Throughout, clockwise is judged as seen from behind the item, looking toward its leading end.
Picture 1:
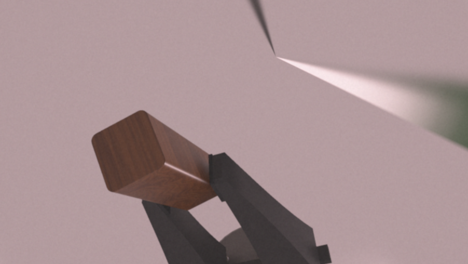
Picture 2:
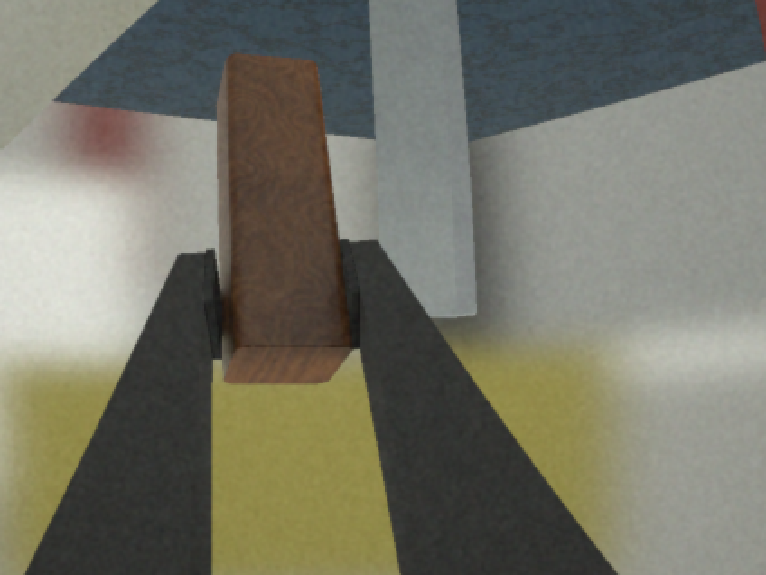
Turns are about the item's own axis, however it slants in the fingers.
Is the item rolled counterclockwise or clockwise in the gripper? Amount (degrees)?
13° clockwise
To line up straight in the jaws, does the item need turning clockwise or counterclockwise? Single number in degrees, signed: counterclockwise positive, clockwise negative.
13
